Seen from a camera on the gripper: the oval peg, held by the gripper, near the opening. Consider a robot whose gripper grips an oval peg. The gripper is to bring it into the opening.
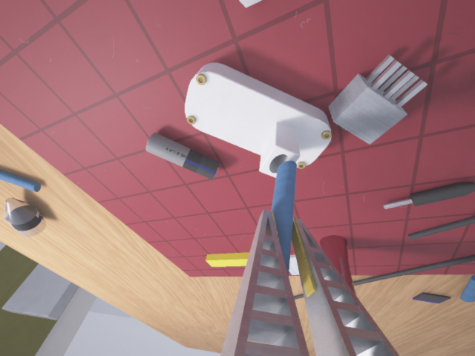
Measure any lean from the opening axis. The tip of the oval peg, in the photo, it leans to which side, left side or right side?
right
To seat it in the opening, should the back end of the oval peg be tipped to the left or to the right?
right
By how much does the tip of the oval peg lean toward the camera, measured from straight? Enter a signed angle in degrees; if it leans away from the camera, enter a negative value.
8°
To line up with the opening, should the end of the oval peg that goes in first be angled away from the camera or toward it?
away
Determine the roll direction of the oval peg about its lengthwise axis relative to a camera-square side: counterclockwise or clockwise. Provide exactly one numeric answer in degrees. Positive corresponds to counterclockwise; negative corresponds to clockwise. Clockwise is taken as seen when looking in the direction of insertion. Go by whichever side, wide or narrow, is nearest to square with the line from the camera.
-25
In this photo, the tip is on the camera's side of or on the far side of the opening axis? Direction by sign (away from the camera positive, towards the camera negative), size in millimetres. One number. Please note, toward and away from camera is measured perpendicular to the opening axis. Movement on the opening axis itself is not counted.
-0.2
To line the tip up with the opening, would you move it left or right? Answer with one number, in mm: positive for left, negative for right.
3.8
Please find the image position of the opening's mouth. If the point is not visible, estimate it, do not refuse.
[278, 164]
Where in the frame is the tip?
[286, 168]
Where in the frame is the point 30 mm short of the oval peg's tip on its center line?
[280, 226]
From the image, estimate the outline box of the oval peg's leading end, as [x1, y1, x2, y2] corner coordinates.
[277, 160, 296, 176]
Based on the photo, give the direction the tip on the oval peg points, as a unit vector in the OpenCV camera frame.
[0.22, -0.78, 0.58]
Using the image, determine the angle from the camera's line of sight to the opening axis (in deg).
40 deg
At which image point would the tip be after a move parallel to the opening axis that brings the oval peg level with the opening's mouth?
[286, 163]
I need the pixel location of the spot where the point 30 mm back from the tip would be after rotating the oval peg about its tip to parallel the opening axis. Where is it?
[287, 221]
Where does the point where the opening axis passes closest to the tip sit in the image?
[278, 169]
